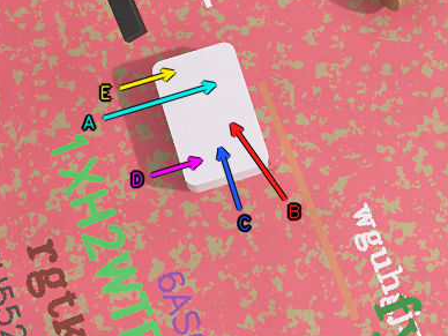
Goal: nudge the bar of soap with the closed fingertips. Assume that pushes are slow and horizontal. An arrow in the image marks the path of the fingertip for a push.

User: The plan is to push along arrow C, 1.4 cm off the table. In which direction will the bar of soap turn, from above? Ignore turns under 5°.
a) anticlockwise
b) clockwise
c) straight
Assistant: c
